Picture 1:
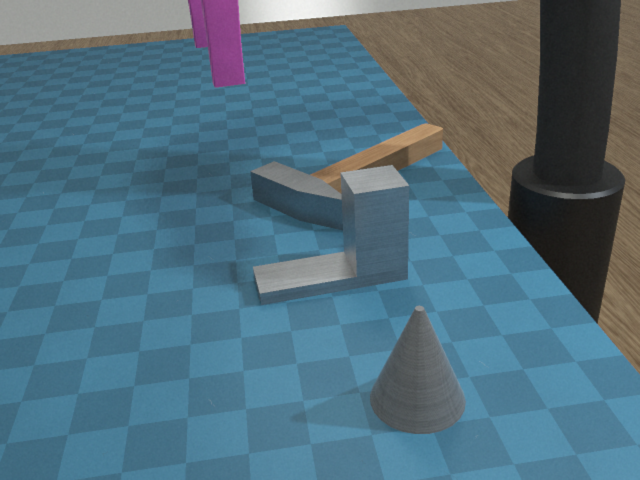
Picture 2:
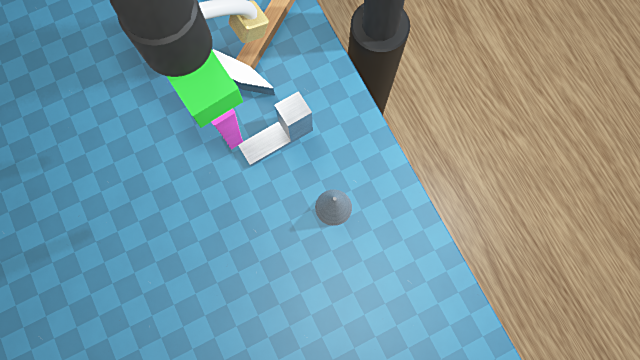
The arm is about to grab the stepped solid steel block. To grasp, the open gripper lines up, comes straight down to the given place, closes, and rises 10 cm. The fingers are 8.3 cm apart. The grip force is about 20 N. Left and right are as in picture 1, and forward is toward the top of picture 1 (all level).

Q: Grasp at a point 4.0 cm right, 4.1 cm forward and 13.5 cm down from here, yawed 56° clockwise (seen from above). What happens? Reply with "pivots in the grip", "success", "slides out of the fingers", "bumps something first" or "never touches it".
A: bumps something first
